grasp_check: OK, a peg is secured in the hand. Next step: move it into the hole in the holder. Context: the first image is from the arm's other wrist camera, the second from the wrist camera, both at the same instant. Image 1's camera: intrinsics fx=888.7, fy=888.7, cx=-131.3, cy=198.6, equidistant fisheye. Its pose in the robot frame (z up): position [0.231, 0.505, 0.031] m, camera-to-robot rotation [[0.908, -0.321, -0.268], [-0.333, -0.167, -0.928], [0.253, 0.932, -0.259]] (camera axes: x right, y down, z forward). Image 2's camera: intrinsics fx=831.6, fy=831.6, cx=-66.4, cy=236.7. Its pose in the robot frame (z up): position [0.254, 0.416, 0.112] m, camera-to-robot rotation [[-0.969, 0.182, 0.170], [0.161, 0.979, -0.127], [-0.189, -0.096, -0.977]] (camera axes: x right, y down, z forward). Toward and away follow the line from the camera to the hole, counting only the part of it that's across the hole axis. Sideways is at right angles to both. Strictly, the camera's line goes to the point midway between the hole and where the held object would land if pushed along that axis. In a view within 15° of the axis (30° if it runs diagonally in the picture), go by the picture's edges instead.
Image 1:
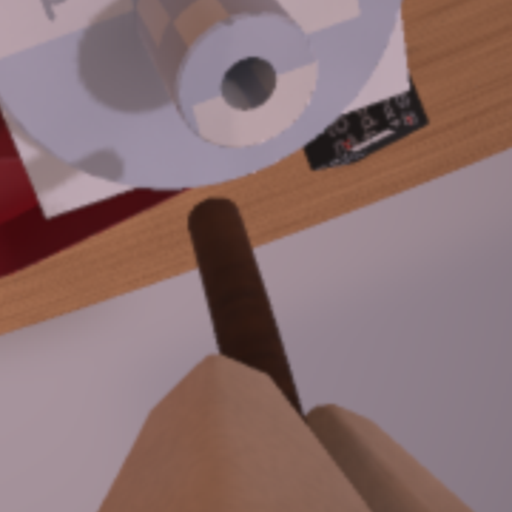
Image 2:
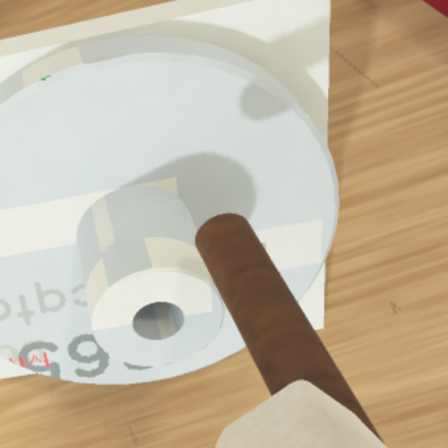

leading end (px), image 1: [213, 219]
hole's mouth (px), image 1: [249, 84]
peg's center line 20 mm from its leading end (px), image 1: [251, 351]
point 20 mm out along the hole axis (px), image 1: [322, 199]
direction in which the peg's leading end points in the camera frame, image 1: [0.13, -0.57, 0.81]
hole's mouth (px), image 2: [158, 321]
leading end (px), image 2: [222, 235]
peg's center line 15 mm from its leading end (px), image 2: [276, 332]
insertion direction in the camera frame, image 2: [0.03, -0.58, 0.81]
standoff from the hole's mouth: 3 mm
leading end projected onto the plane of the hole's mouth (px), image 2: [216, 221]
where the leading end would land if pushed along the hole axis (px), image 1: [207, 205]
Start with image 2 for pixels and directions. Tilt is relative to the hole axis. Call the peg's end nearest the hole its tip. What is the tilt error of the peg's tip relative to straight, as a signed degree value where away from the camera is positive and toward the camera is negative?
-3°
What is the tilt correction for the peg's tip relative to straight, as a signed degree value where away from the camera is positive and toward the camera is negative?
+3°
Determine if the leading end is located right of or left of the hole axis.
right
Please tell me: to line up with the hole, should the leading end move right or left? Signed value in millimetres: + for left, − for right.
10
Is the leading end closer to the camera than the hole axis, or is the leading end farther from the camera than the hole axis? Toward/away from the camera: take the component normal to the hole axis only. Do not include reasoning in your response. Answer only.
closer
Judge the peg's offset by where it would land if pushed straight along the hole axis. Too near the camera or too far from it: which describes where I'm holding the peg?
Too near the camera.
